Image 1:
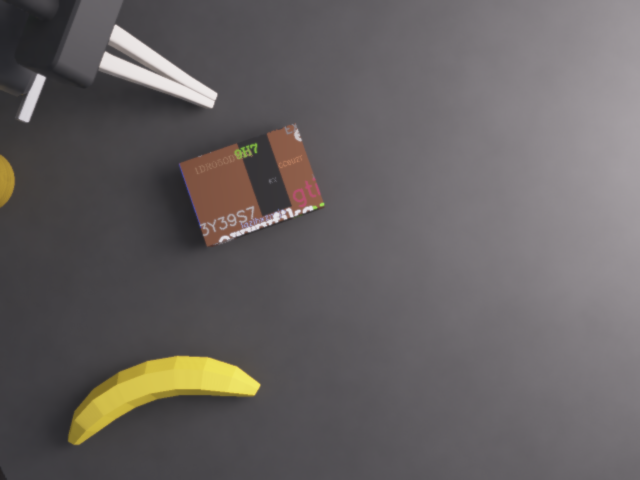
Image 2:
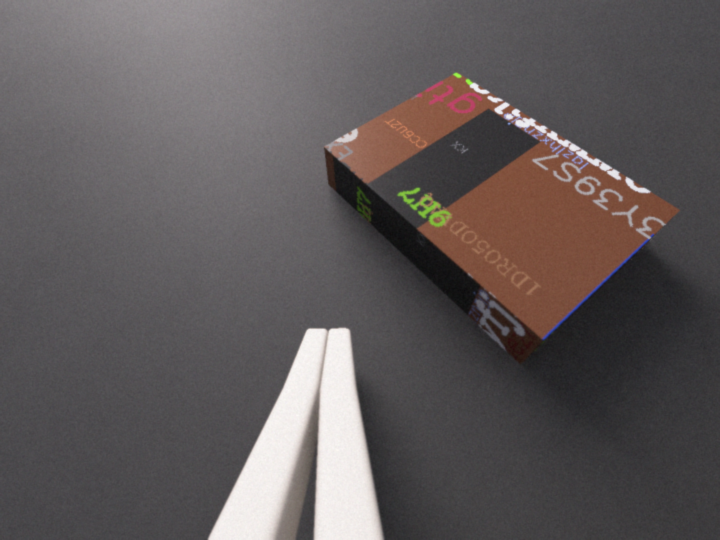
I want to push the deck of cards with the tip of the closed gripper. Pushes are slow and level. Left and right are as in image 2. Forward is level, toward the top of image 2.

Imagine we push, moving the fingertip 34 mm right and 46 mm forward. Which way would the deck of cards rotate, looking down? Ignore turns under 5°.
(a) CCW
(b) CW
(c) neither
b
